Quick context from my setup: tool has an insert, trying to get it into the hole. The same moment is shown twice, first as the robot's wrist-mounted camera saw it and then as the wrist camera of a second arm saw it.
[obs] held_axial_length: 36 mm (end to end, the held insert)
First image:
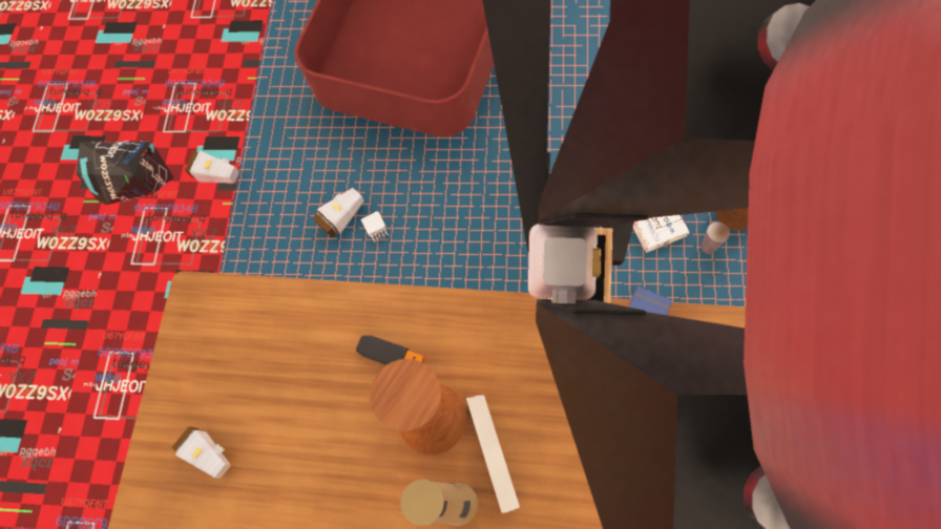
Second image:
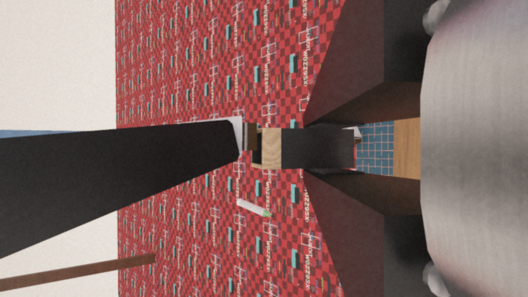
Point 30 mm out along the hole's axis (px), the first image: (586, 270)
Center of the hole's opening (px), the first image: (579, 269)
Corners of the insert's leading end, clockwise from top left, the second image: (249, 125), (257, 123), (257, 149), (248, 149)
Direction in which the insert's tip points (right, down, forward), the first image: [0.12, 0.00, 0.99]
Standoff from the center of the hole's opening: 2.2 mm
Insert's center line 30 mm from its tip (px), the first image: (564, 261)
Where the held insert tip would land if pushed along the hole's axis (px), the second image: (257, 137)
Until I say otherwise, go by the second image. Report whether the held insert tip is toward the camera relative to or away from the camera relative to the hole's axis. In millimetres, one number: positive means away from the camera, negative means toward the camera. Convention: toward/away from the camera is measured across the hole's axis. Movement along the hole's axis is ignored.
-1.9
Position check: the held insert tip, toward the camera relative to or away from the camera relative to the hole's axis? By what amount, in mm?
Toward, 1.9 mm
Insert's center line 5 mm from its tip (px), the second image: (241, 137)
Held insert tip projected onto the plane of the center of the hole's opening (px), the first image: (561, 261)
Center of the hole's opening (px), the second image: (256, 148)
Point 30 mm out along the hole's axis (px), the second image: (188, 148)
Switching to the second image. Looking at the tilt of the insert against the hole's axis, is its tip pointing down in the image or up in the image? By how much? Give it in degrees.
0°
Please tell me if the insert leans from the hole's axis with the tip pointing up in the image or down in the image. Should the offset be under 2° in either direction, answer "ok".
ok
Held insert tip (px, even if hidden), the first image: (561, 261)
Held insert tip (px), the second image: (252, 137)
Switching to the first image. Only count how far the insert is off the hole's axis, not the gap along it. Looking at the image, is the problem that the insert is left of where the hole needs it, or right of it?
It's left of it.
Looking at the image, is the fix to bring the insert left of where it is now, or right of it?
The fix is to bring it right.
